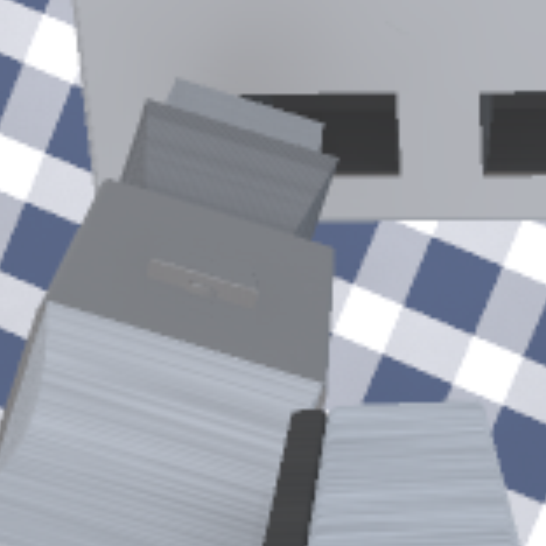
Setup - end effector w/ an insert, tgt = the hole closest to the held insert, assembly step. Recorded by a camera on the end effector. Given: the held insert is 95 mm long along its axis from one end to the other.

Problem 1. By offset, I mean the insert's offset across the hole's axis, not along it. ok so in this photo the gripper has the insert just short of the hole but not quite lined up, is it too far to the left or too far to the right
too far to the left
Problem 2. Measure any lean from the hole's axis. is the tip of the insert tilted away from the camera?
yes
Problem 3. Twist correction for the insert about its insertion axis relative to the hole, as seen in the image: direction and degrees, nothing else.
counterclockwise 21°
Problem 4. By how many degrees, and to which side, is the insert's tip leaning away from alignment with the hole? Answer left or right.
2 degrees, left
